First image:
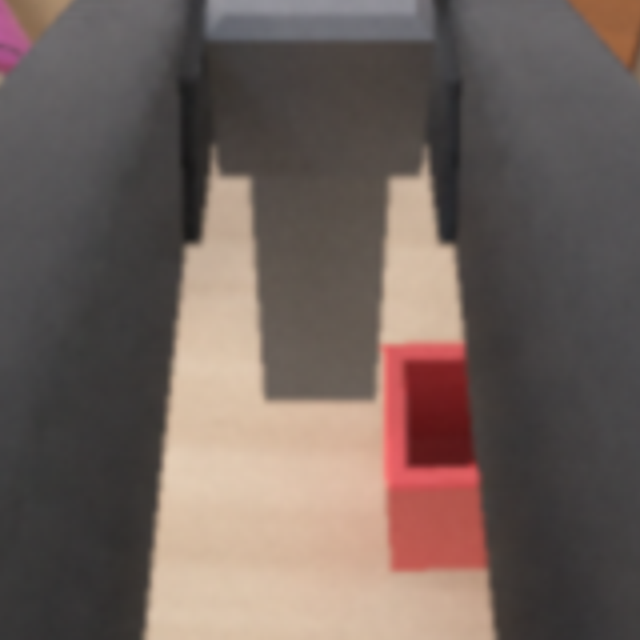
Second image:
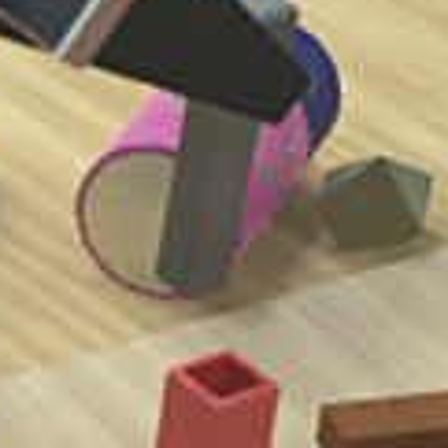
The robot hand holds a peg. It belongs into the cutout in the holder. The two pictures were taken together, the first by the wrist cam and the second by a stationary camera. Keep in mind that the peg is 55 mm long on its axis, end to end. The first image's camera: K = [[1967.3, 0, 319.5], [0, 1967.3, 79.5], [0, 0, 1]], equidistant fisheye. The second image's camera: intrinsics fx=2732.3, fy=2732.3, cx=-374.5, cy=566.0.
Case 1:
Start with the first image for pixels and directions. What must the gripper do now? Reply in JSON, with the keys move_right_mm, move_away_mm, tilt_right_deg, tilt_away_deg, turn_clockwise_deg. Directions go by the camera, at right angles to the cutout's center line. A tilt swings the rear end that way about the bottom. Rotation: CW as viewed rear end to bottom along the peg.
{"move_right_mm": 11.7, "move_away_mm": -0.5, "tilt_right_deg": -3, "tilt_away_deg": 1, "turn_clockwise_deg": 0}
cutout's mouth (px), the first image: (464, 411)
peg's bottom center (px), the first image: (319, 351)
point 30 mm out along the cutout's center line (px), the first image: (468, 246)
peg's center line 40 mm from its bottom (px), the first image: (319, 82)
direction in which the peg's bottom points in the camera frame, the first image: [0.00, 0.54, 0.84]
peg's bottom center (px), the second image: (190, 281)
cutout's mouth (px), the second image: (224, 376)
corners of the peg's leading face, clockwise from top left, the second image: (154, 275), (194, 261), (227, 288), (186, 302)
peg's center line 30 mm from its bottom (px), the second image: (219, 132)
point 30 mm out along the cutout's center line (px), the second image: (248, 226)
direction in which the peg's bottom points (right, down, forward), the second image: [-0.02, 0.75, 0.66]
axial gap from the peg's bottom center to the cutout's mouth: 12.6 mm
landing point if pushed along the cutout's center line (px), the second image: (181, 343)
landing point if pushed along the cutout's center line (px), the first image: (328, 413)

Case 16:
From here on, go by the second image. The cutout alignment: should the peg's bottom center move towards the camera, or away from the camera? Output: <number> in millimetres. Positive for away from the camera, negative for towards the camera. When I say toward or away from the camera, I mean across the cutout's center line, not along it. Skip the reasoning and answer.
-8.5

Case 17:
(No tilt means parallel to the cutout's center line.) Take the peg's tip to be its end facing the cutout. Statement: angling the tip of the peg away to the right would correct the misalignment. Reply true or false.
true
